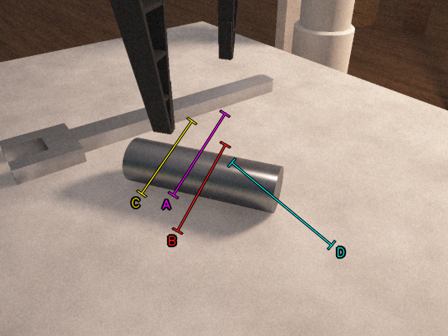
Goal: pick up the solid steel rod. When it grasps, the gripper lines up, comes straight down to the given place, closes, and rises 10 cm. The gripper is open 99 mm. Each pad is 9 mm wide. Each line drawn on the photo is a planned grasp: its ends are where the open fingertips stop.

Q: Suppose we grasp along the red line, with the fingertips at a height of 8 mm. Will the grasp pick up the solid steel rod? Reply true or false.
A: true
